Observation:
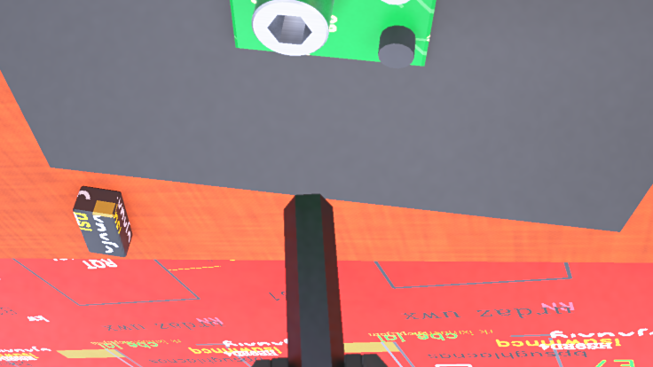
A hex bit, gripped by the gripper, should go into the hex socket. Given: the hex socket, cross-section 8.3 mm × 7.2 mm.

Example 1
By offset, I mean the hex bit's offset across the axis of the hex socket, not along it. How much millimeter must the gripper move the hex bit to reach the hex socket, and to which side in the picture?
8 mm to the left
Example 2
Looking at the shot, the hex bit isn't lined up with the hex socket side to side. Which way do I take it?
Left
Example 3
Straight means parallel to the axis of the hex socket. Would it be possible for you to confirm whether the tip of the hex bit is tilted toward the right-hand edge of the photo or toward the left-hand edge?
It is tilted toward the left-hand edge.
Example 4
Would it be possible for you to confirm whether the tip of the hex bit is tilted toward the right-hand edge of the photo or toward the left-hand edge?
It is tilted toward the left-hand edge.
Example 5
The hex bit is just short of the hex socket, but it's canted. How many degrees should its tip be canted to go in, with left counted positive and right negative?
-9°
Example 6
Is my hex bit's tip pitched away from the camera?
Yes.
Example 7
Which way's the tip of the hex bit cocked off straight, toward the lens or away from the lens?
Away
